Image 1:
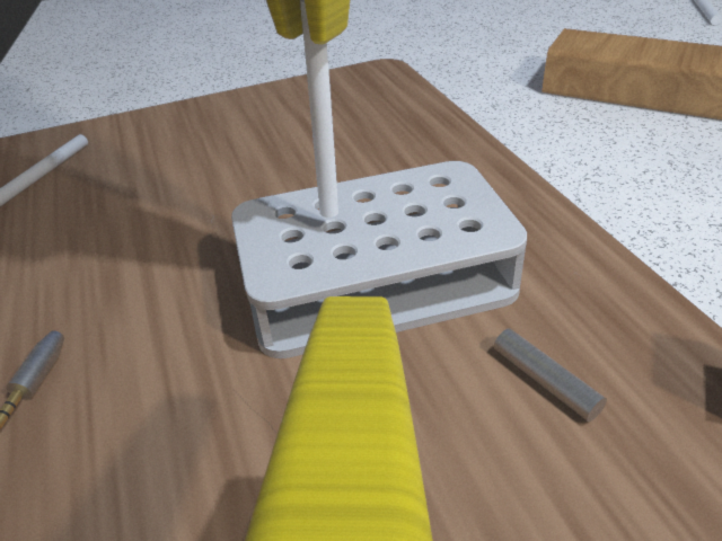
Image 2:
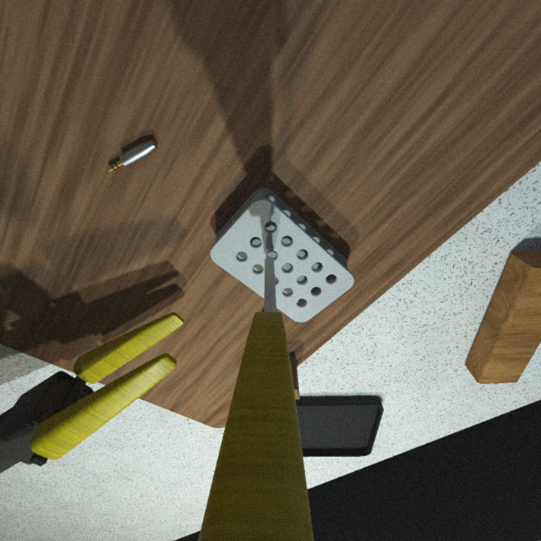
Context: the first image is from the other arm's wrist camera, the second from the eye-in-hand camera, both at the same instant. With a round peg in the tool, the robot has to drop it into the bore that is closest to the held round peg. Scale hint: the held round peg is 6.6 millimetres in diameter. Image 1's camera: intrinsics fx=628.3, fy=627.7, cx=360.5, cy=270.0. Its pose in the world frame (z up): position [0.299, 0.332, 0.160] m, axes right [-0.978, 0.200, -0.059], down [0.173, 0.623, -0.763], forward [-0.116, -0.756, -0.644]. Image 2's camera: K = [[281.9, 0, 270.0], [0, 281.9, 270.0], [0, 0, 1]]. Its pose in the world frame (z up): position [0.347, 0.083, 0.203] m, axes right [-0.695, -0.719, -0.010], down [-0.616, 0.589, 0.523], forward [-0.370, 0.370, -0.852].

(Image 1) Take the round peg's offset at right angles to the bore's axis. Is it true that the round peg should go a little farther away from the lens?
Yes

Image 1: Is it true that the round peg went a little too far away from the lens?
No

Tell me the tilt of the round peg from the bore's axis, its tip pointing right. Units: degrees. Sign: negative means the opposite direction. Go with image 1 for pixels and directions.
-1

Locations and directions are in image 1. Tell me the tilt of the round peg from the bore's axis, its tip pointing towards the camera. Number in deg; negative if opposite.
+1

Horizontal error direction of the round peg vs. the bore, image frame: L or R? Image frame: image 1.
L

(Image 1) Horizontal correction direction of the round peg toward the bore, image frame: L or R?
R
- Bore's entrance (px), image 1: (333, 226)
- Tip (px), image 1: (329, 212)
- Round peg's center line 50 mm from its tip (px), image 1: (317, 73)
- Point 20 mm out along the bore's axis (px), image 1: (328, 178)
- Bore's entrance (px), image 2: (272, 255)
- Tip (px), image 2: (269, 260)
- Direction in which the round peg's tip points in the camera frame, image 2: [-0.01, -0.53, 0.85]
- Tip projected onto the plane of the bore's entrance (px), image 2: (269, 255)
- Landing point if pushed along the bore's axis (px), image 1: (331, 228)
